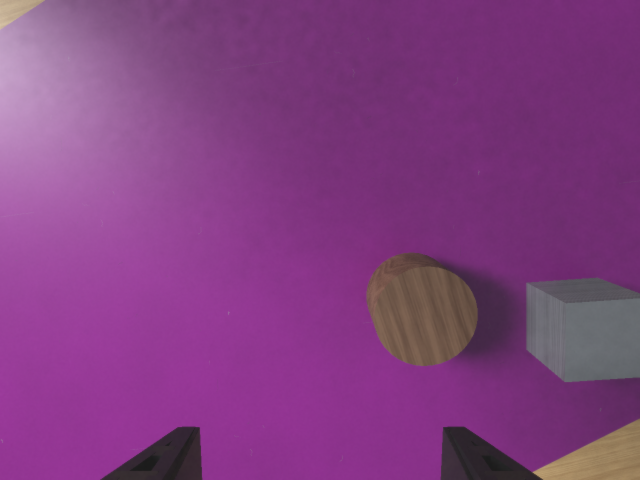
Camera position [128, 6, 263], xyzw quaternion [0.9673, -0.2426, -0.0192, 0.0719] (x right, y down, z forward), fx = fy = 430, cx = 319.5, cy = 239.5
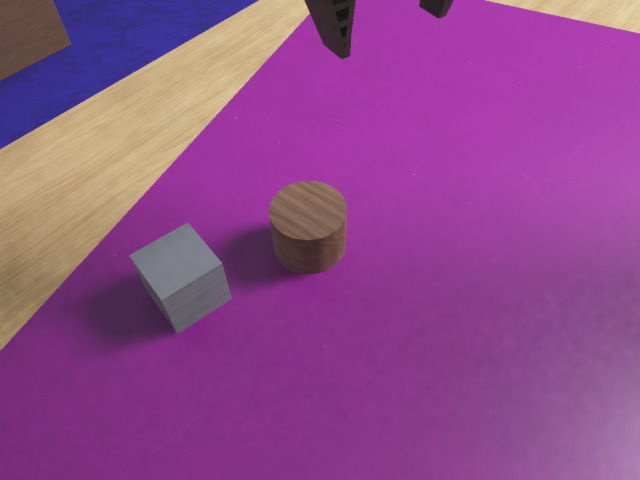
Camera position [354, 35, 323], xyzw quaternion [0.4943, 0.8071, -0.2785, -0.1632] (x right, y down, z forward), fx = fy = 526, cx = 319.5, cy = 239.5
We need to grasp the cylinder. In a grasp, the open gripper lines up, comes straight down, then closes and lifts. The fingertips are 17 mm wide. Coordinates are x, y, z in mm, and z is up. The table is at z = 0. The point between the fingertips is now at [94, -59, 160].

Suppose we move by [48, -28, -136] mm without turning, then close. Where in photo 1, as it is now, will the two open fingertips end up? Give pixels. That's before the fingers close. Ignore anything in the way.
[363, 307] and [472, 307]

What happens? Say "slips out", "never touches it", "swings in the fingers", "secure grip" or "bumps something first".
secure grip
